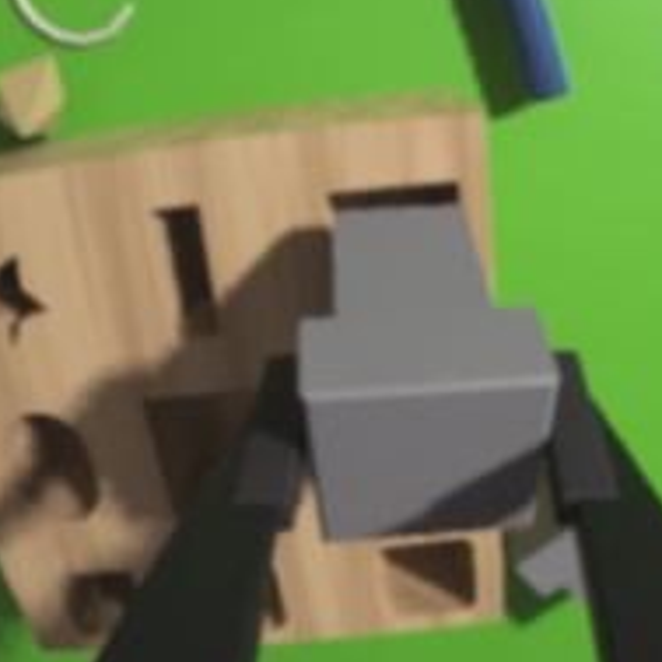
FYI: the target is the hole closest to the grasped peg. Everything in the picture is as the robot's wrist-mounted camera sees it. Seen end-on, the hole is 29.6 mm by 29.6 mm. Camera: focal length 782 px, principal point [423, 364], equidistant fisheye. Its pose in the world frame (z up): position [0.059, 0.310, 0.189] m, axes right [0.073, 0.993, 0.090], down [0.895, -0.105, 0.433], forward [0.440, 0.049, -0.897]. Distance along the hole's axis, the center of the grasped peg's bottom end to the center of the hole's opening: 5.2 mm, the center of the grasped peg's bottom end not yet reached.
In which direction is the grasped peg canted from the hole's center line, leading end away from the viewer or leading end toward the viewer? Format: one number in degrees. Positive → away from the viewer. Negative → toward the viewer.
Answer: -17
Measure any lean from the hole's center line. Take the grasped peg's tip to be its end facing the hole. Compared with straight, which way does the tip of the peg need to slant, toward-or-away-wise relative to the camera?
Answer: Away from the camera
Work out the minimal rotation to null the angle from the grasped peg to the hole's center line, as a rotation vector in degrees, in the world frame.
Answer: [0, -17, 0]
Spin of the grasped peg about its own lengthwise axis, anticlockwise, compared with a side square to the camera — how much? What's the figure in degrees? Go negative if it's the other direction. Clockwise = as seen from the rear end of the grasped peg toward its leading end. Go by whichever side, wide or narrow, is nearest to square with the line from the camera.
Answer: -6
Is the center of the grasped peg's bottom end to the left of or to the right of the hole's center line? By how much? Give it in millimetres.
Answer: 0.1 mm right
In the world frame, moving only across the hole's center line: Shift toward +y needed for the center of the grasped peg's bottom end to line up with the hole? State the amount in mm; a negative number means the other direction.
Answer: -0.1
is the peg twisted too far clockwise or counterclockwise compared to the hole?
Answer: clockwise
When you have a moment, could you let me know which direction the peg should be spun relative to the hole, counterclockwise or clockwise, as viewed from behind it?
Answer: Counterclockwise
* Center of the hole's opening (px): [396, 250]
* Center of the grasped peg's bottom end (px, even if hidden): [398, 258]
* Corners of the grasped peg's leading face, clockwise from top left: [337, 213], [458, 206], [454, 301], [343, 307]
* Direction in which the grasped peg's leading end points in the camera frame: [-0.11, -0.68, 0.72]
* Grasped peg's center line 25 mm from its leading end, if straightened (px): [406, 298]
